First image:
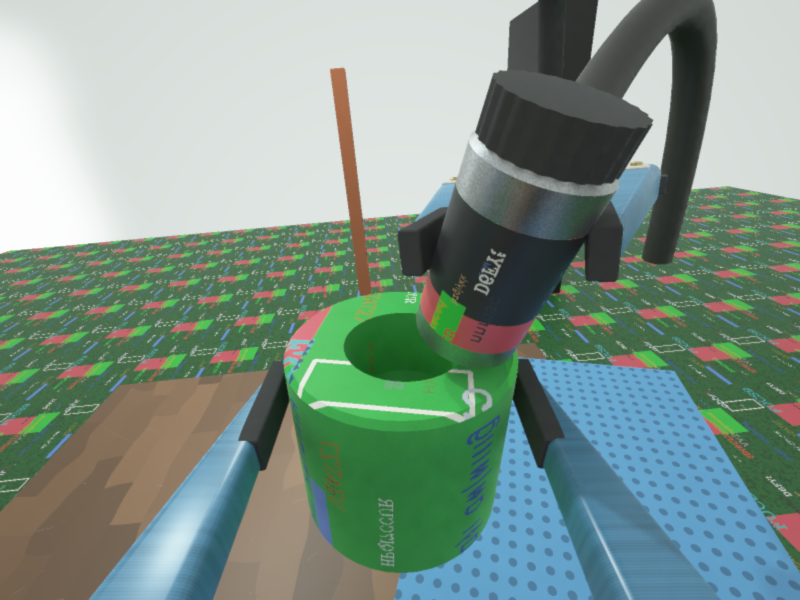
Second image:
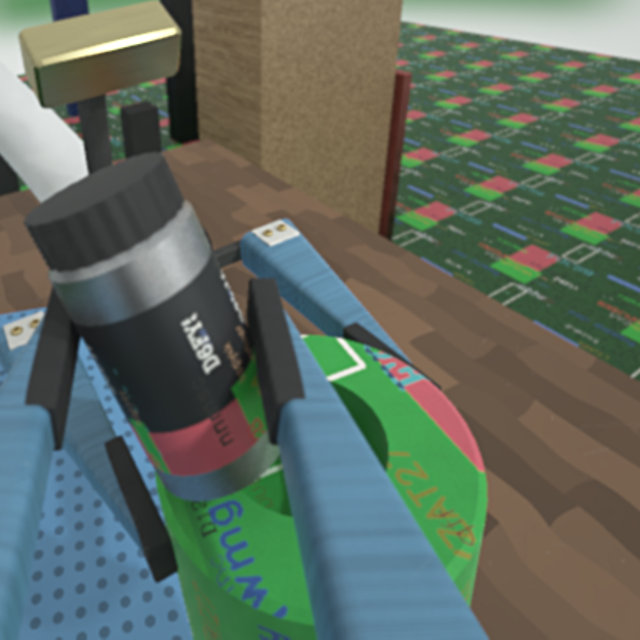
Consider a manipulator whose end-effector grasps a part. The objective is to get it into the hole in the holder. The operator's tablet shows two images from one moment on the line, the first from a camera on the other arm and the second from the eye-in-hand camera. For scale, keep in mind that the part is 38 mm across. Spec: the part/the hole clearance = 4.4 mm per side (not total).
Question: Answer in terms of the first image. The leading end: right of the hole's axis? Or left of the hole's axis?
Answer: Right
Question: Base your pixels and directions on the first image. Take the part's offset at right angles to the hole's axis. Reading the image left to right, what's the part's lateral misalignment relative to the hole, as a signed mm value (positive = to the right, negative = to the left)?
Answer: +22.6 mm
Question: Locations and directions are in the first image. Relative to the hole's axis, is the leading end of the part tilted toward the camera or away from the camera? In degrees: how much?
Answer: Away, 16°
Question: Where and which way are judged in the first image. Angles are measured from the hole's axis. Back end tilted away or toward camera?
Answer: toward
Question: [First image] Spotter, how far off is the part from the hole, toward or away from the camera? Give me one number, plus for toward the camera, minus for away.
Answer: +1.1 mm
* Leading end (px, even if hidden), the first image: (465, 328)
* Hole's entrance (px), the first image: (404, 342)
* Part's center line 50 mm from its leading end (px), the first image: (518, 211)
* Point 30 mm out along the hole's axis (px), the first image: (404, 270)
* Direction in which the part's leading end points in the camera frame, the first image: [-0.18, 0.71, 0.68]
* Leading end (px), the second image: (224, 445)
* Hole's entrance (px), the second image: (301, 437)
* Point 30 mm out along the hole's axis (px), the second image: (297, 359)
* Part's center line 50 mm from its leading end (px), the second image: (146, 291)
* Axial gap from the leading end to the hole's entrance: 8.2 mm
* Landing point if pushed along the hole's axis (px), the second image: (227, 464)
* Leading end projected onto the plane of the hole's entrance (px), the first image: (463, 347)
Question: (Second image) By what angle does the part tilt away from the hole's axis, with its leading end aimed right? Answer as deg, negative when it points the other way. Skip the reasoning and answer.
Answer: 17
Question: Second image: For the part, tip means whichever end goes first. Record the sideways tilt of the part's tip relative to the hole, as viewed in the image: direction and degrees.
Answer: Right, 17°
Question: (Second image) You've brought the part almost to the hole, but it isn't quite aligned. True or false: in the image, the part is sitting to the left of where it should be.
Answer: True
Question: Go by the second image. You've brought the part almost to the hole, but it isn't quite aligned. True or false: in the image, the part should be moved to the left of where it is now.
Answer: False
